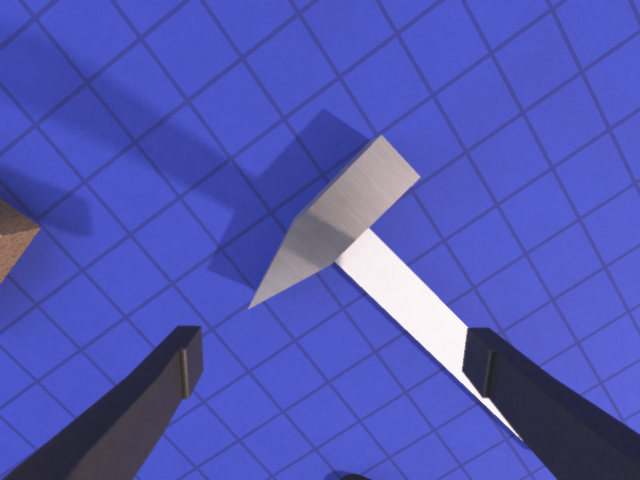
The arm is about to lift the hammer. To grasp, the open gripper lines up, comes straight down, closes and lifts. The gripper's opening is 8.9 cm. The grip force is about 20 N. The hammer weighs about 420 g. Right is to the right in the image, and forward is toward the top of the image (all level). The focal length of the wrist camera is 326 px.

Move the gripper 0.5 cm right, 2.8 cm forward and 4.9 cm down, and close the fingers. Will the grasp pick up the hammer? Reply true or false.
true
